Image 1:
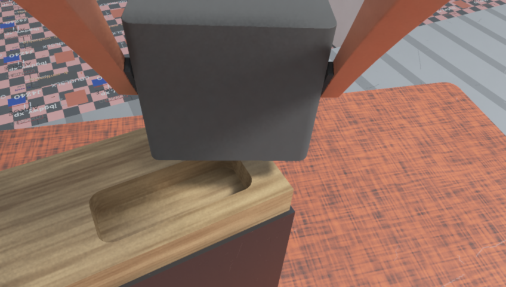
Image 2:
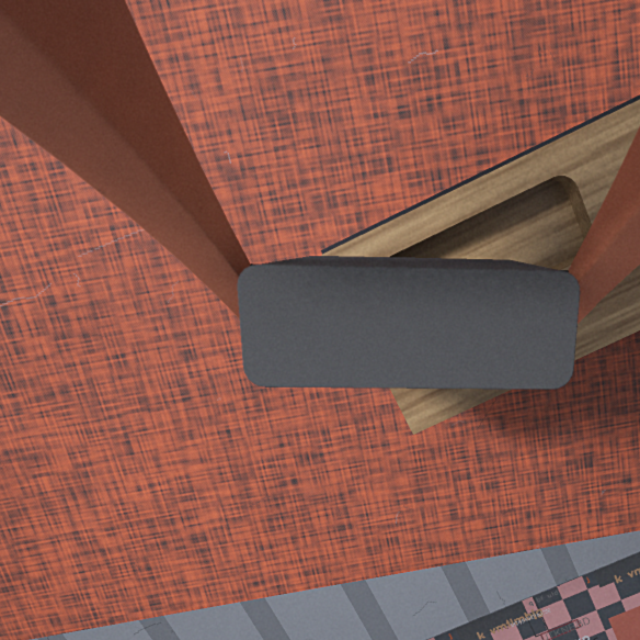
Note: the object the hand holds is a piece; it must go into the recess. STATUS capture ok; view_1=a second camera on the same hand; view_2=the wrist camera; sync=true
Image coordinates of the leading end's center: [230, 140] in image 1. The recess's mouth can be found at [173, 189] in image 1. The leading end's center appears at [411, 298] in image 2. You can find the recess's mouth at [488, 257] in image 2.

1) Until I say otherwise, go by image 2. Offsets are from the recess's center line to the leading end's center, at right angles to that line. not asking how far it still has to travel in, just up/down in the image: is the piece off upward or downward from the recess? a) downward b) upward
a
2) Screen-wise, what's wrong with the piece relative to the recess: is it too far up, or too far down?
It's too far down on the screen.
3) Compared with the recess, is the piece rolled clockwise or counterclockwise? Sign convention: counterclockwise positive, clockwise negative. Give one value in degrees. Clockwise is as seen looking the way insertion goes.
-26
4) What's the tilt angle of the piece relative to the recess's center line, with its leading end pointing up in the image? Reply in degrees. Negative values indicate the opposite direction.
0
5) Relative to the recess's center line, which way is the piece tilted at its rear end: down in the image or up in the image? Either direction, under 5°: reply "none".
none
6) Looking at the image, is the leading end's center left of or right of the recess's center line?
left
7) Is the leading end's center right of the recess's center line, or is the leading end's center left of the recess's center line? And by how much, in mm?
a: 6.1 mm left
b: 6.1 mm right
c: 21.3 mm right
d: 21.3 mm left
d
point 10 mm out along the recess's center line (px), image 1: [170, 173]
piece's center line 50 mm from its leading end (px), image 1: [231, 9]
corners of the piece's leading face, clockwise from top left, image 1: [157, 121], [301, 122], [308, 161], [149, 160]
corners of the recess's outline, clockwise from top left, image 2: [374, 263], [571, 168], [601, 250], [411, 340]
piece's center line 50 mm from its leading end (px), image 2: [411, 329]
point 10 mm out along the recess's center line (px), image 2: [493, 258]
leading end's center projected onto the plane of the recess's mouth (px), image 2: [411, 292]
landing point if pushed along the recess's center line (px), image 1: [230, 169]
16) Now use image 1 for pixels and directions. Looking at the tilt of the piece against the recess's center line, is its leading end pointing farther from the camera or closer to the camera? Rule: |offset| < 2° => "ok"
ok
